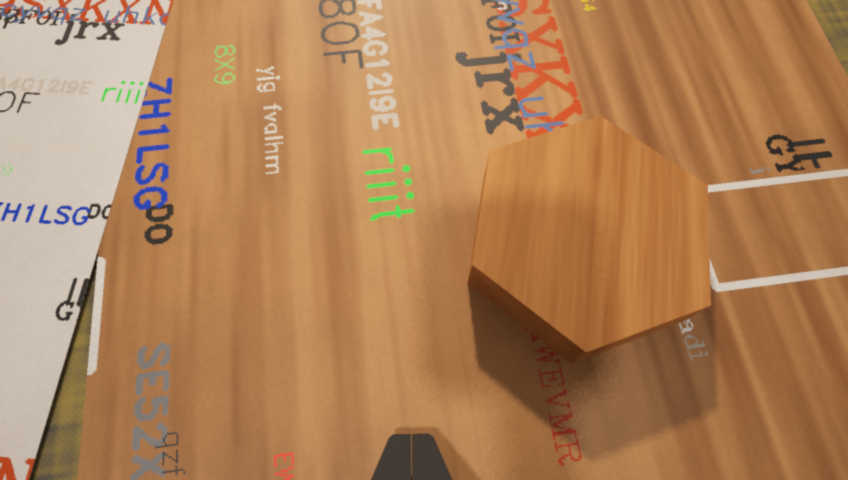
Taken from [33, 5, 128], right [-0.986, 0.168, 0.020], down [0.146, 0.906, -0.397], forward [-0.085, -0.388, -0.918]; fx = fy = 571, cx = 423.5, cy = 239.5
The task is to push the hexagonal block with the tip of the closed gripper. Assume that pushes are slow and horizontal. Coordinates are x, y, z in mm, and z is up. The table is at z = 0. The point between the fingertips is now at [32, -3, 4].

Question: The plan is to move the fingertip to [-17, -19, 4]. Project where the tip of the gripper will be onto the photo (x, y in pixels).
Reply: [616, 329]

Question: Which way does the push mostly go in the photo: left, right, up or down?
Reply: right

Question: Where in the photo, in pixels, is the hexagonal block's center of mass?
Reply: [586, 234]

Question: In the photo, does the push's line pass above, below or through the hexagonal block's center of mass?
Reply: Below it

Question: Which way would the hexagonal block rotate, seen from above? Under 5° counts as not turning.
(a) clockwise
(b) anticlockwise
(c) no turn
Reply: b
